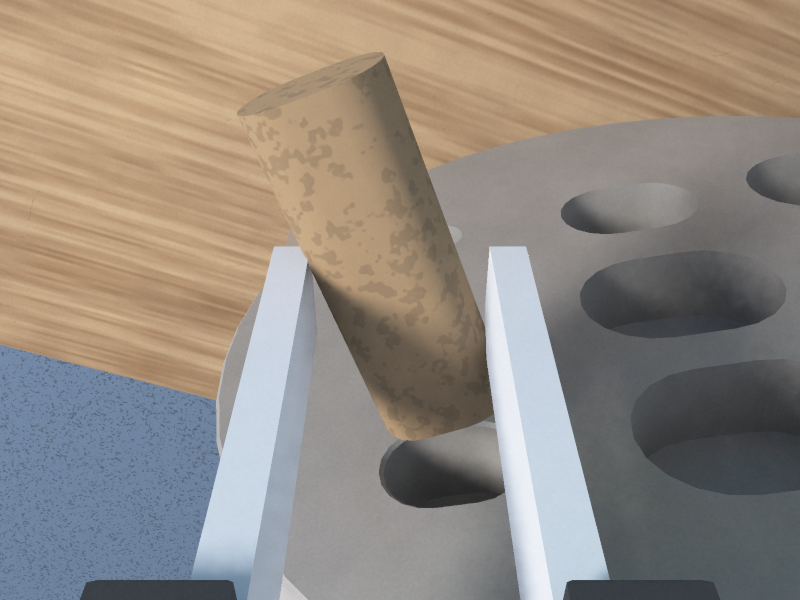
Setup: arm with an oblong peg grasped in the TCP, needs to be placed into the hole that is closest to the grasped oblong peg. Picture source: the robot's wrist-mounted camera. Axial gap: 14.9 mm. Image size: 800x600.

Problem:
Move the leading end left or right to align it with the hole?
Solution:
left
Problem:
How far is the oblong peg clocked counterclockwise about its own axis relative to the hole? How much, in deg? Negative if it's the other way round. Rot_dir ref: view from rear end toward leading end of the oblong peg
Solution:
-1
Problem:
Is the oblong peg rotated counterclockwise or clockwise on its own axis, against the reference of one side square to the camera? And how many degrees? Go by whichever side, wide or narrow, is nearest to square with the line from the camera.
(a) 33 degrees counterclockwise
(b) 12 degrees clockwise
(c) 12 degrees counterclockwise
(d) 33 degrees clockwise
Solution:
b
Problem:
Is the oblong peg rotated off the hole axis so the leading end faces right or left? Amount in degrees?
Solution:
right, 10 degrees
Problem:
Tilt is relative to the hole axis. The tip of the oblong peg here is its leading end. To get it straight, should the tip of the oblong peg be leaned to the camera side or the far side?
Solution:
Lean it 4° to the far side.
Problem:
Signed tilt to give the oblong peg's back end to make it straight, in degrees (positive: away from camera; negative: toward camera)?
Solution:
-4°
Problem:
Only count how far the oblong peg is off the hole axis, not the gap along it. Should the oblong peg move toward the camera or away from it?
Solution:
toward
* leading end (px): (445, 404)
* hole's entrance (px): (452, 462)
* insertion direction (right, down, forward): [0.17, 0.83, 0.53]
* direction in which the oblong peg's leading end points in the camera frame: [0.35, 0.82, 0.45]
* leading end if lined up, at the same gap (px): (444, 416)
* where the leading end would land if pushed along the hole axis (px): (453, 449)
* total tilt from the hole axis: 11 degrees
